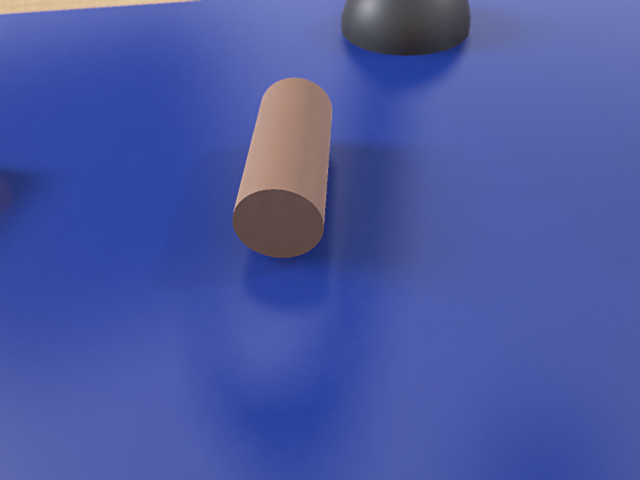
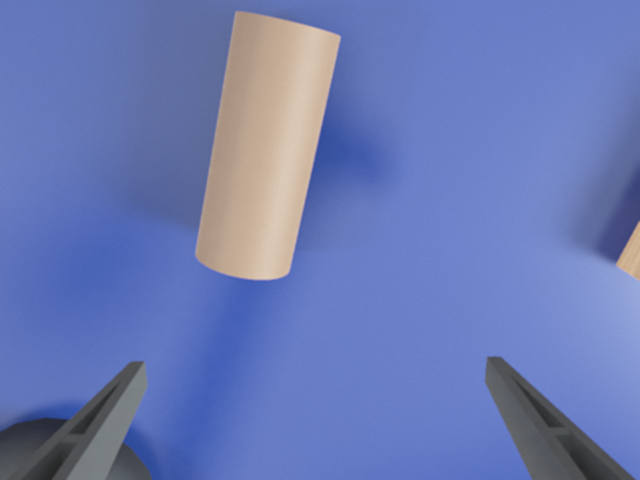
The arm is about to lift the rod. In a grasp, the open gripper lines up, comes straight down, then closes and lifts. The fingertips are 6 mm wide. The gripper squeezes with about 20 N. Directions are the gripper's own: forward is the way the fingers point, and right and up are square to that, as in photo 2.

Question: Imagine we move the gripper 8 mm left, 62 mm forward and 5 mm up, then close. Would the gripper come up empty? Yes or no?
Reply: Yes

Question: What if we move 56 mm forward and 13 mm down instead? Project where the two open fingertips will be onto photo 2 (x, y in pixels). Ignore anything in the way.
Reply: (203, 316) and (427, 313)

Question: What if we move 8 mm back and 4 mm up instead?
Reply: (130, 379) and (500, 374)

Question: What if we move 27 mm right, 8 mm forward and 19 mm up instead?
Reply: (282, 263) and (613, 259)

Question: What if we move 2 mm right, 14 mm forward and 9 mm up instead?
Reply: (170, 301) and (479, 297)

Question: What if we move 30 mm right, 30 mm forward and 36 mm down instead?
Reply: (305, 434) and (555, 431)

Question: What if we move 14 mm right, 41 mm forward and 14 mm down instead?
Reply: (245, 340) and (489, 337)
